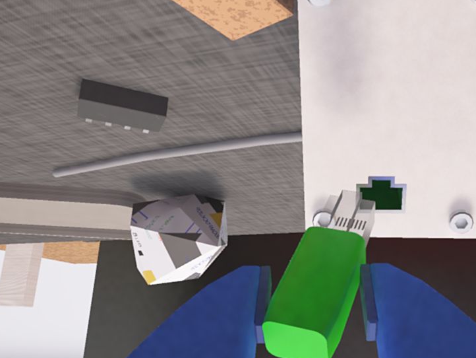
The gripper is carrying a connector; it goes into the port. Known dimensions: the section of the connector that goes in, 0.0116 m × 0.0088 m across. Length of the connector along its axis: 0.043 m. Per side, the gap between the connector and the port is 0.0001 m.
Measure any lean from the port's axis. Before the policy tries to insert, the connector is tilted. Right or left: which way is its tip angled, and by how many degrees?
Right, 15 degrees
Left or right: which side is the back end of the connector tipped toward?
Left
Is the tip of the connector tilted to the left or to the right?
The tip is tilted to the right.
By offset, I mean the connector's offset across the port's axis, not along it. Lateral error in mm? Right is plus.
-7.6 mm
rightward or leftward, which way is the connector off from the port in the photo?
leftward
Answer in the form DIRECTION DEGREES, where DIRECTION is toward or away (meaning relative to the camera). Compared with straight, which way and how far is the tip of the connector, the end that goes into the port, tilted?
toward 14
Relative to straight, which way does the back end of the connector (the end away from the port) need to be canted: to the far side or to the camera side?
Camera side
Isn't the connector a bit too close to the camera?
Yes
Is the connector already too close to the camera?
Yes
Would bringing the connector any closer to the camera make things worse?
Yes
